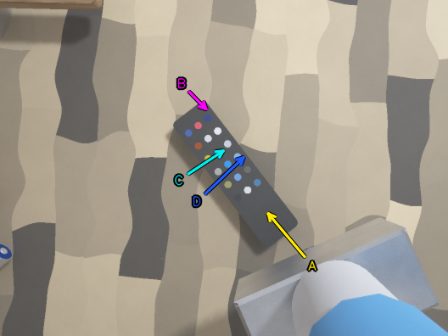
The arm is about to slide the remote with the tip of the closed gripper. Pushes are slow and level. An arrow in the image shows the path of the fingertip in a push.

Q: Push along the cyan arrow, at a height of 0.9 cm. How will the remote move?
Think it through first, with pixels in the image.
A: The push goes from [188, 173] to [223, 150].
In the image, it goes mostly right.
The center of mass is at [235, 173].
The push's line passes above the center of mass.
Pushing right, above the center of mass, turns it clockwise.
Answer: It slides, and turns clockwise by about 25° (seen from above).
